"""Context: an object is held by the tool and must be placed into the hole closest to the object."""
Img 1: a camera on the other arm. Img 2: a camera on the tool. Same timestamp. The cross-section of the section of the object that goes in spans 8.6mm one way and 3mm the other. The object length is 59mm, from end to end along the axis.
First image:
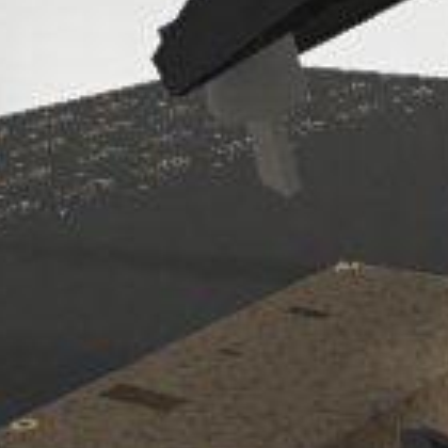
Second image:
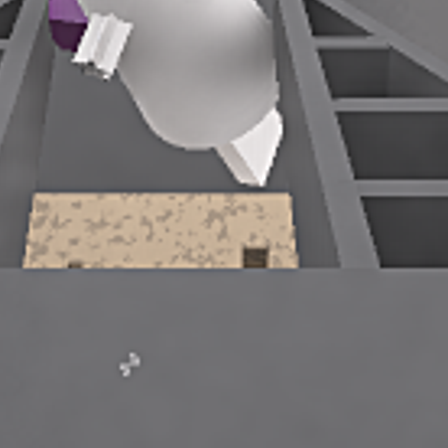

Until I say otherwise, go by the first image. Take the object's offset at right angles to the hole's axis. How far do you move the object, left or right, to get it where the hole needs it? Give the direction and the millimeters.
3.9 mm right

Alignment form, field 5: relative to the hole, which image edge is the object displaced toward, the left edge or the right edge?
Left edge

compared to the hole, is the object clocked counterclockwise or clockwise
clockwise

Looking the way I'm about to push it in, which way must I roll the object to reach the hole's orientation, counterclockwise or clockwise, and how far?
Counterclockwise, 21.4°.

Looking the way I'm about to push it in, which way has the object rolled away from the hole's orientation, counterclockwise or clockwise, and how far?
Clockwise, 21.4°.

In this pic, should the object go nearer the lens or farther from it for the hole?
Nearer

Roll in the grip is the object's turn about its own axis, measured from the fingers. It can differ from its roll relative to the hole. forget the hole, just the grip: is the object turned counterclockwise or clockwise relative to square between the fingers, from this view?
clockwise

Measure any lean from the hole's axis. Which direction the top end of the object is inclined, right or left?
It is inclined to the left.

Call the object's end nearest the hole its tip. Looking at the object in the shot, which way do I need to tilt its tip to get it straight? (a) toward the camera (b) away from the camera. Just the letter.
a

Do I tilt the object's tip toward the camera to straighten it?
Yes.
